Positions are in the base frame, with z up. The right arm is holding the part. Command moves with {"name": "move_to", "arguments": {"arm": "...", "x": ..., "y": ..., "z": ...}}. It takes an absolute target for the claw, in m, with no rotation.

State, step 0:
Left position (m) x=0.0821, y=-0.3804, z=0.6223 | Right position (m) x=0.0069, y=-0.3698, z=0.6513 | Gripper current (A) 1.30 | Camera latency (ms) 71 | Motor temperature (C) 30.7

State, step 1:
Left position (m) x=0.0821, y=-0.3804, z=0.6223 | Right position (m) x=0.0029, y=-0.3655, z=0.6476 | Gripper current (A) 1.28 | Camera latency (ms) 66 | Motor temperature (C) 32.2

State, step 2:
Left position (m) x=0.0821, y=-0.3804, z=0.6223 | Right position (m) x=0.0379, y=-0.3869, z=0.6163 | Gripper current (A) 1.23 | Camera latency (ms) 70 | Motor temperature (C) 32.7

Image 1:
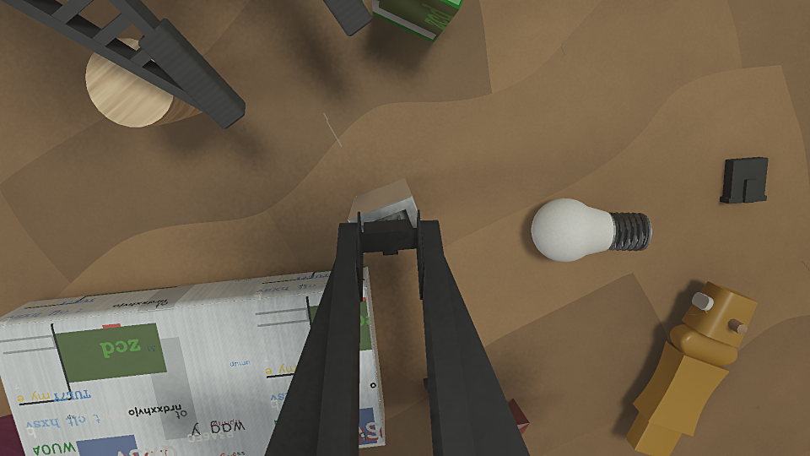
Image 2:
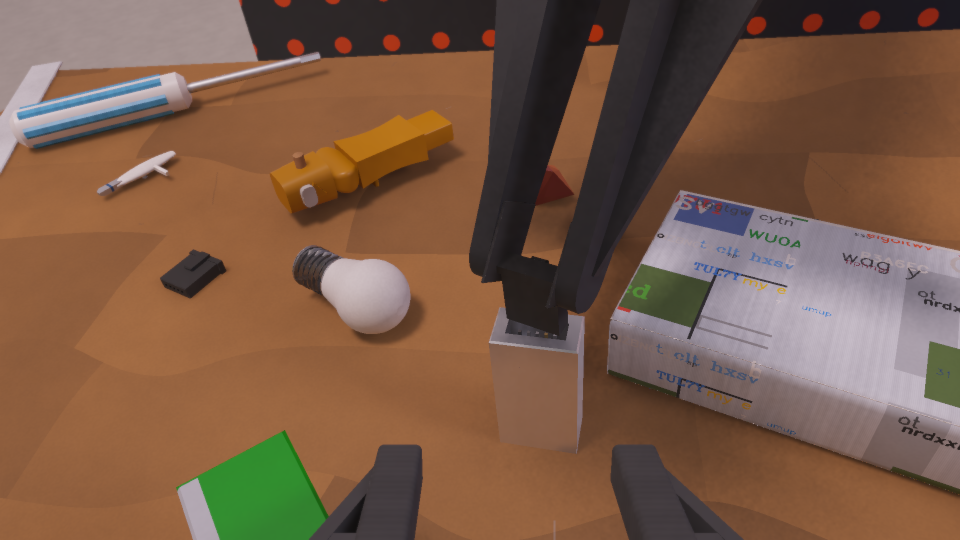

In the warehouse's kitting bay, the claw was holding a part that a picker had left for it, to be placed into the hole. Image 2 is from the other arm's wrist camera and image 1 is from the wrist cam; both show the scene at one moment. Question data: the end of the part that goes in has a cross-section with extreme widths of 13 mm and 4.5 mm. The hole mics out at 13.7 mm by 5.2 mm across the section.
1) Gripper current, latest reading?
1.23 A

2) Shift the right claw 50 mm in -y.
{"name": "move_to", "arguments": {"arm": "right", "x": 0.0379, "y": -0.4369, "z": 0.6163}}
